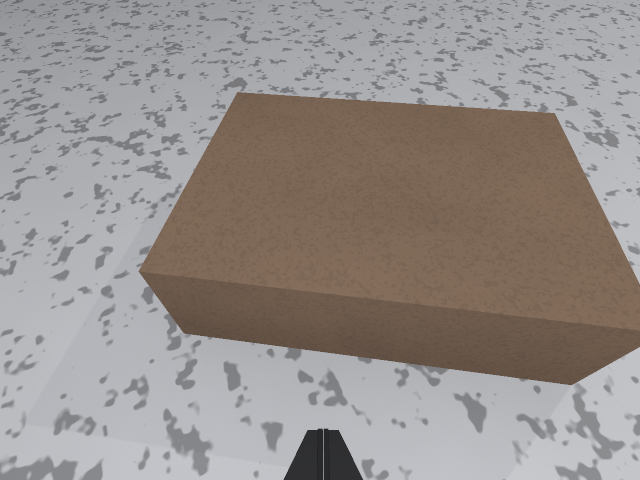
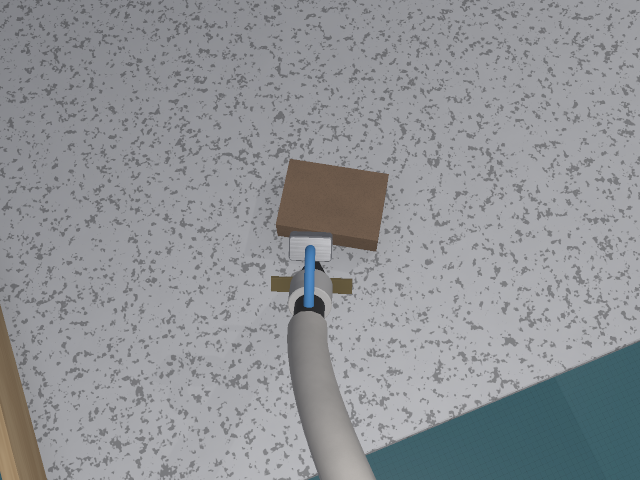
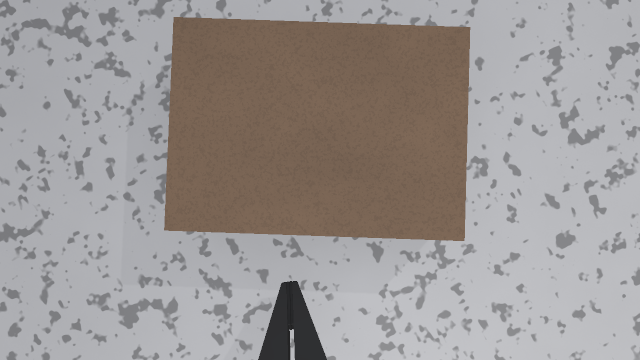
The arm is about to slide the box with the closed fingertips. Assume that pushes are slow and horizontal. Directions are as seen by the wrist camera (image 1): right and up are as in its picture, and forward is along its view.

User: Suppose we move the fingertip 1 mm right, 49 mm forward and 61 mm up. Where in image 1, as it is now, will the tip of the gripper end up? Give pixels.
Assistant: [323, 241]

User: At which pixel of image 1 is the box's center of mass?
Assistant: [379, 217]

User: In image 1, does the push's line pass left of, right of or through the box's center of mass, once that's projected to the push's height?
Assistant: Left of it

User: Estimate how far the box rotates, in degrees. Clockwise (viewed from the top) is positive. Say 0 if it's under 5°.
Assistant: 18

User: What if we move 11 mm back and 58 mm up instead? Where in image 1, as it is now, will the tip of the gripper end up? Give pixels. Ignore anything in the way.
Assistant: [323, 252]

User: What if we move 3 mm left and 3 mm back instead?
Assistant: [313, 444]
